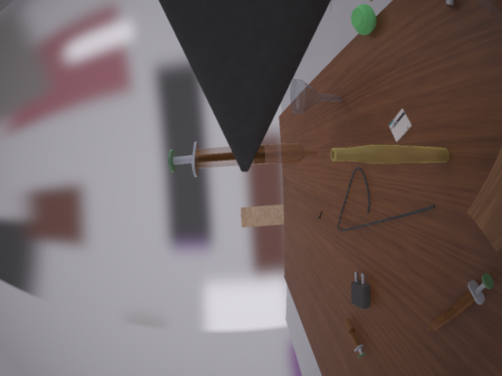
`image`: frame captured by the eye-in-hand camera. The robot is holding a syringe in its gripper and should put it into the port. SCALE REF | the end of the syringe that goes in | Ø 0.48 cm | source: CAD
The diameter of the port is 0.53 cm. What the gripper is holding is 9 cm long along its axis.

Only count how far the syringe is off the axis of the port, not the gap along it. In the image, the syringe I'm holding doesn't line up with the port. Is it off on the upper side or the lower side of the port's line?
upper
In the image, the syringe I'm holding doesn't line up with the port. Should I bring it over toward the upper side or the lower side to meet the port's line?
lower
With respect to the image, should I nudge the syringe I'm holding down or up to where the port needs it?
down
